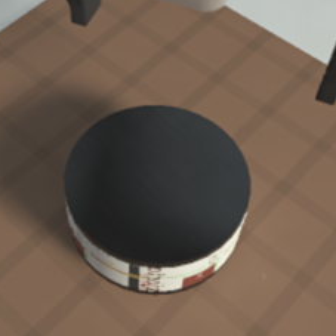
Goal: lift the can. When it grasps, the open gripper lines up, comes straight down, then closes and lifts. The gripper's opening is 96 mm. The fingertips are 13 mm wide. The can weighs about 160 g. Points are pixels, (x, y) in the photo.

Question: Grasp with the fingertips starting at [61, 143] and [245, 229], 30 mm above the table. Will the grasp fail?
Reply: No.
